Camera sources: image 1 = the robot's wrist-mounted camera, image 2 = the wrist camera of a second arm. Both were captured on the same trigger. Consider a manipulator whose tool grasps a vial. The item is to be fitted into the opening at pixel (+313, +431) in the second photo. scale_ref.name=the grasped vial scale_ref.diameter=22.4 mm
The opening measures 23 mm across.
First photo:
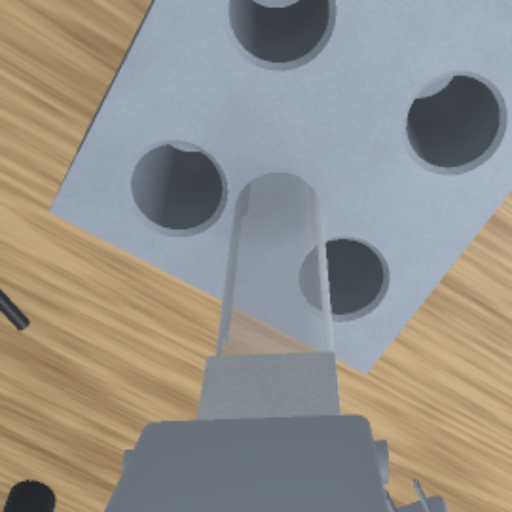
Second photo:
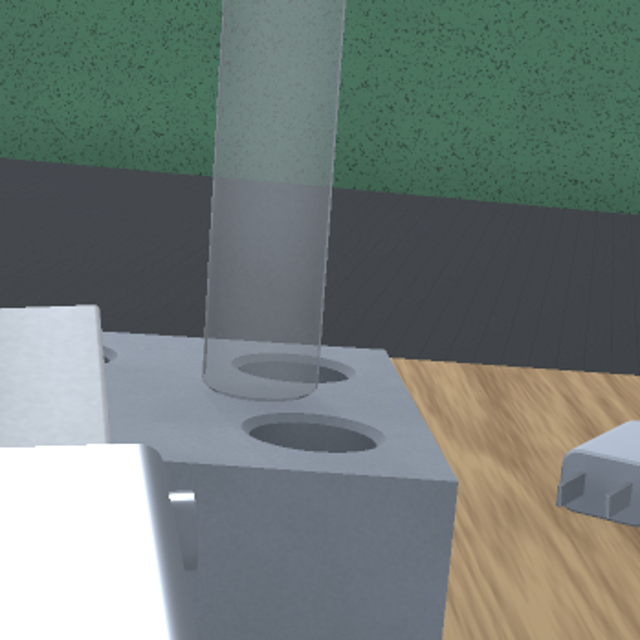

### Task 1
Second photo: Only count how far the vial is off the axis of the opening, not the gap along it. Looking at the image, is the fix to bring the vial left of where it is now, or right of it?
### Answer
The fix is to bring it right.

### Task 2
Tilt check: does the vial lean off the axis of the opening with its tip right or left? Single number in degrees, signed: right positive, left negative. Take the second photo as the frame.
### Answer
0.7

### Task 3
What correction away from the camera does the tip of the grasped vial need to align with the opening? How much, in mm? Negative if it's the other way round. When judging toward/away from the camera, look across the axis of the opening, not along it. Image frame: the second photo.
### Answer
-24.0

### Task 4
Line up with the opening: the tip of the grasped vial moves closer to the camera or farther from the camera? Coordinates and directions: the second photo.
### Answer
closer

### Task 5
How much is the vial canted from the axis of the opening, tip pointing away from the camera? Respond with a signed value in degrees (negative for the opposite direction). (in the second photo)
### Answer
2.2

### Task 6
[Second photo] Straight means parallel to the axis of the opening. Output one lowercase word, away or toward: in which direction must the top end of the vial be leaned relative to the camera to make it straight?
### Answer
away
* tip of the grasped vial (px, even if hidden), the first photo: (278,213)
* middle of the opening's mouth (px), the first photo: (176,190)
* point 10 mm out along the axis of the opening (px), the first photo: (173,206)
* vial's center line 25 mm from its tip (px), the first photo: (277,254)
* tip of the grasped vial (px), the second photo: (259,386)
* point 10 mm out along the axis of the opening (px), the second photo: (317,378)
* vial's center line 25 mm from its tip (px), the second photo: (267,261)
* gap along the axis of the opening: 1.6 mm
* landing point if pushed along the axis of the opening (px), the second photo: (258,394)
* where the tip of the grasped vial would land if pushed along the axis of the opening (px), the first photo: (278,210)
